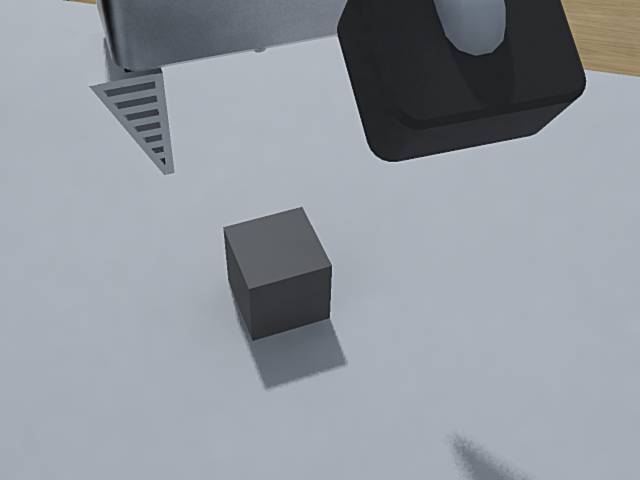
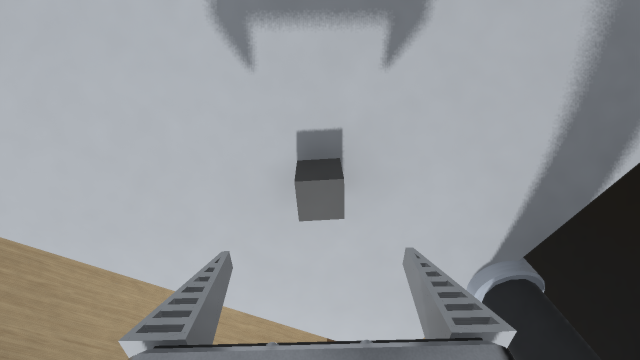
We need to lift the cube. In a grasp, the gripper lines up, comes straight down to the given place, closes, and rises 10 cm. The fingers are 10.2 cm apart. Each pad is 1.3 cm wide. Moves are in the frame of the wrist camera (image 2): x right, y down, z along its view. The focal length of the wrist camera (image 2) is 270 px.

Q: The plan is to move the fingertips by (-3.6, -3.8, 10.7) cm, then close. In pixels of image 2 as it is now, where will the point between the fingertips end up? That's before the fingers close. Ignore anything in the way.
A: (282, 187)

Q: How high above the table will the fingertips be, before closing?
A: 1.6 cm

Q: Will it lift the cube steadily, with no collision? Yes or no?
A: No

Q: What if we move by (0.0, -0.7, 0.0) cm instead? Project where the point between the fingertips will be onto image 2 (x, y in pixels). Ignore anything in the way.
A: (318, 246)

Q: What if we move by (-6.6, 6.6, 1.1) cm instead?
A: (212, 356)
